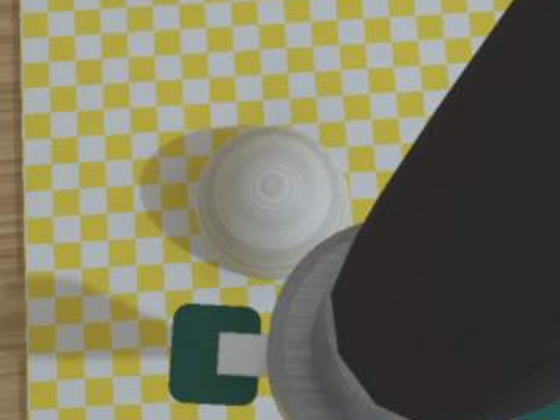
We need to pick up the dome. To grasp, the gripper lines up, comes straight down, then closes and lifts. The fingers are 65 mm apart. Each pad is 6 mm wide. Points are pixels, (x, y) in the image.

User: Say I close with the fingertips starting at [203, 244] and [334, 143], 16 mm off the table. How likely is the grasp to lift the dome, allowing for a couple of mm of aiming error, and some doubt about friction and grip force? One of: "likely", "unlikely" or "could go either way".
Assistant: could go either way
